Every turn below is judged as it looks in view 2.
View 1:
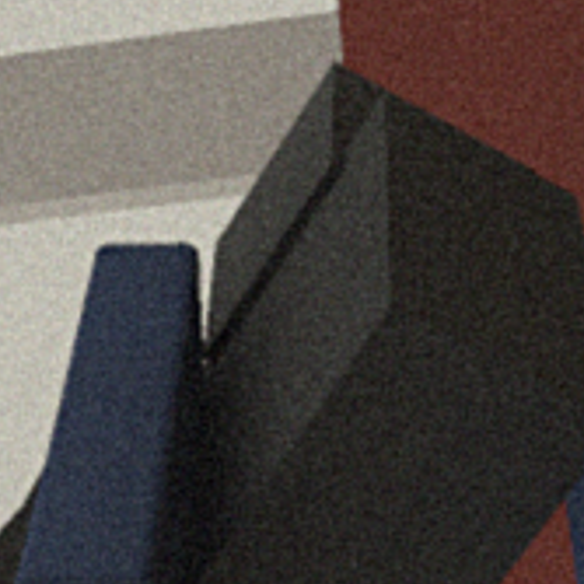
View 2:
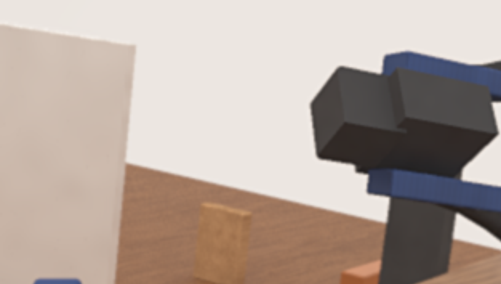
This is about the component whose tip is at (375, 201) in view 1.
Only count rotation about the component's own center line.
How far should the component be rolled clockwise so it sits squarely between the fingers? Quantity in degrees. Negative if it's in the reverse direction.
32
